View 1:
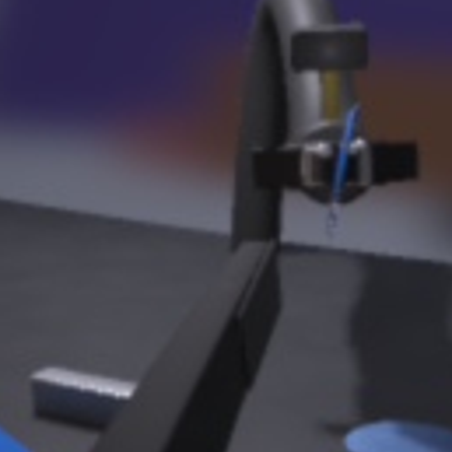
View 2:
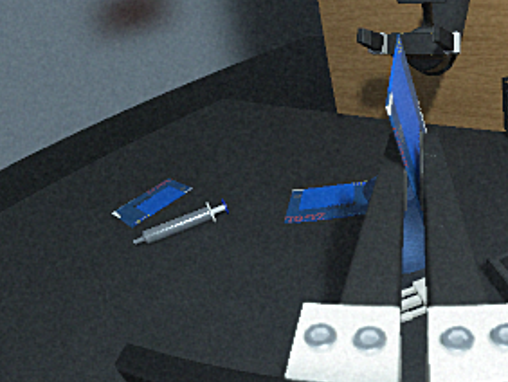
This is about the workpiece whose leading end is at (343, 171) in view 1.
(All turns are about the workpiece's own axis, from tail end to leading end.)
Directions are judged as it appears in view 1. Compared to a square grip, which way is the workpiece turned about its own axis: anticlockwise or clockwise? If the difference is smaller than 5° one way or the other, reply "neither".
Clockwise

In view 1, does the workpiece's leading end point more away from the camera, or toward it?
Toward
